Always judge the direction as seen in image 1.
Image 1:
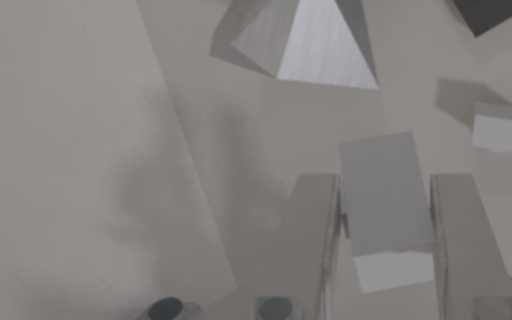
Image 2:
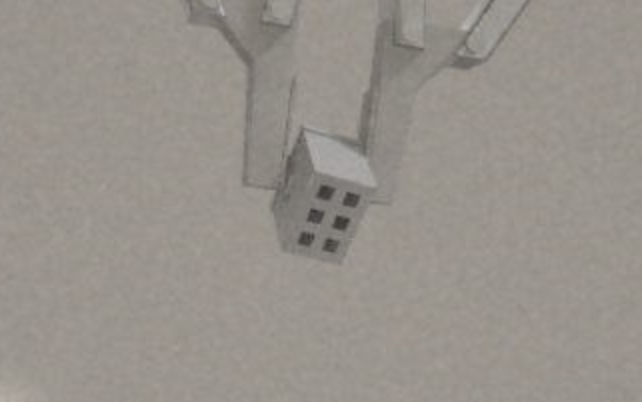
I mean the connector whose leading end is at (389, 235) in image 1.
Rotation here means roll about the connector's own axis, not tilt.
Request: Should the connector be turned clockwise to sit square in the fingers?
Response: yes
